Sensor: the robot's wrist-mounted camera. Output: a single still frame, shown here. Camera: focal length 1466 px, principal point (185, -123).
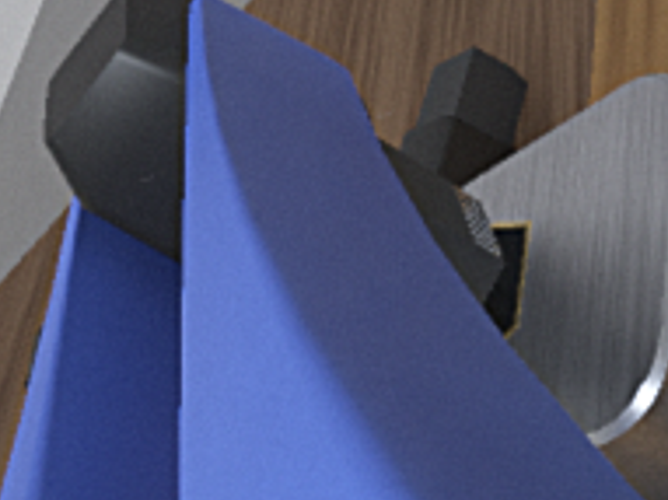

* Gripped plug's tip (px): (448, 283)
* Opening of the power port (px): (476, 298)
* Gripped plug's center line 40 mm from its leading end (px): (121, 84)
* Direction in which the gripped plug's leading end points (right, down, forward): [0.81, 0.53, 0.24]
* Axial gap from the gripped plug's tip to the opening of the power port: 3.4 mm
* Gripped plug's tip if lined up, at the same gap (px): (448, 283)
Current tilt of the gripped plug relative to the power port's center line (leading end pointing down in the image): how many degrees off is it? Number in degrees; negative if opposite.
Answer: 2.9
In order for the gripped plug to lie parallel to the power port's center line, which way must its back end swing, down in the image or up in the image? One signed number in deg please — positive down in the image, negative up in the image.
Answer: 2.9
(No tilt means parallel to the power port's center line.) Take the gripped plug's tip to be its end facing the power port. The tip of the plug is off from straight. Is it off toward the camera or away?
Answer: away
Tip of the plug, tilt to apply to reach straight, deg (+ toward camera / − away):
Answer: 4.8°
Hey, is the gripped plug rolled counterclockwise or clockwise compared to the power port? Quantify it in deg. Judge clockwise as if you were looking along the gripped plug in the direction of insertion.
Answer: Counterclockwise, 31.1°
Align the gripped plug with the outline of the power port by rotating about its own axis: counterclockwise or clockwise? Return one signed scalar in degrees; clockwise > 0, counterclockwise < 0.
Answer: 31.1
